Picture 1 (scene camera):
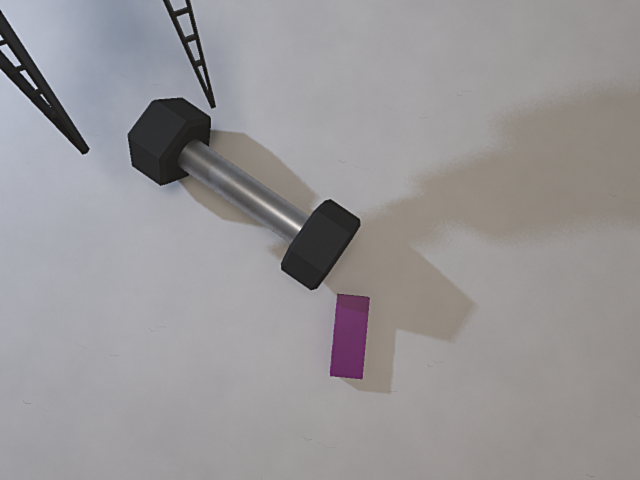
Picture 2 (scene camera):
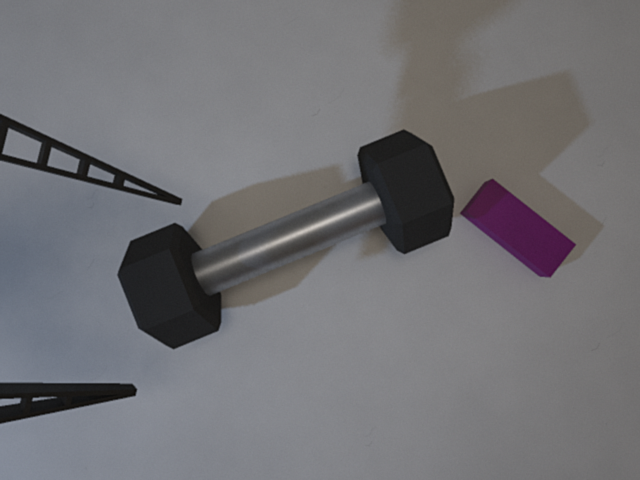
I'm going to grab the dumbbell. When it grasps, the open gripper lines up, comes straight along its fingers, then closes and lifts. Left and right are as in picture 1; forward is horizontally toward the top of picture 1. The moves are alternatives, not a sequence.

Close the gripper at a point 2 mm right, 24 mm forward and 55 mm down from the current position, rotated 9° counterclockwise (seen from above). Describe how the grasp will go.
It slips out as the fingers close.

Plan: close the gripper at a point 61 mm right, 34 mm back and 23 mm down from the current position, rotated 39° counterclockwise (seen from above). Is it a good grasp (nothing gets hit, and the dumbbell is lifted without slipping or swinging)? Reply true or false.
false

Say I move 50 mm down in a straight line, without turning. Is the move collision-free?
Yes
